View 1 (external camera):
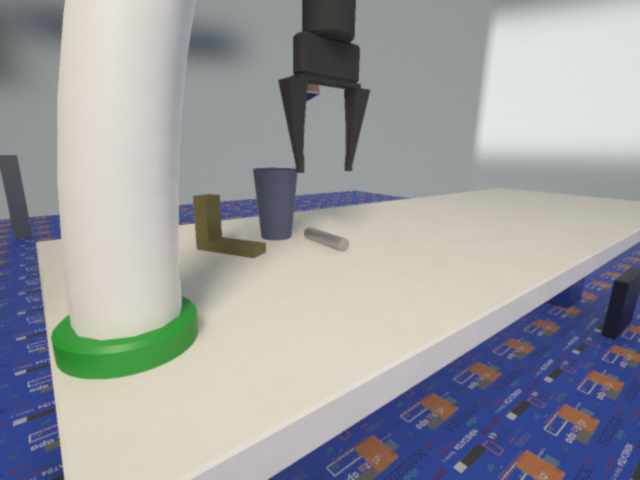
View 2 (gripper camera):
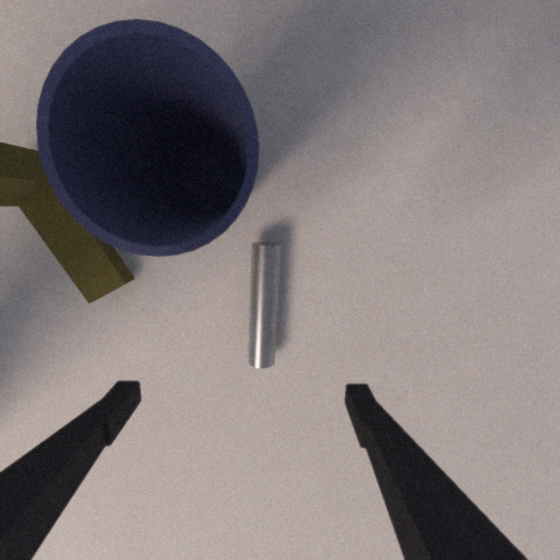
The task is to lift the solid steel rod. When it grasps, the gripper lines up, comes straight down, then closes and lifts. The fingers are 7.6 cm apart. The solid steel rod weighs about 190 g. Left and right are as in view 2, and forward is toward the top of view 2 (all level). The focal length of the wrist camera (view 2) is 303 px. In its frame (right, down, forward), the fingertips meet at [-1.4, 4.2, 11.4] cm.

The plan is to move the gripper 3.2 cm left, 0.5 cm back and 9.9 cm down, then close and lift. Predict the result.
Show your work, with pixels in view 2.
Open fingertips: [157, 312] and [266, 314]
Their height above the table: 0.6 cm
Way in: a finger hits the solid steel rod at [267, 316].
Answer: A finger hits the solid steel rod on the way in.

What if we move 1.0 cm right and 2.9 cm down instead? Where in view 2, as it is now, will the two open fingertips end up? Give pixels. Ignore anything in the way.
[190, 354] and [352, 356]
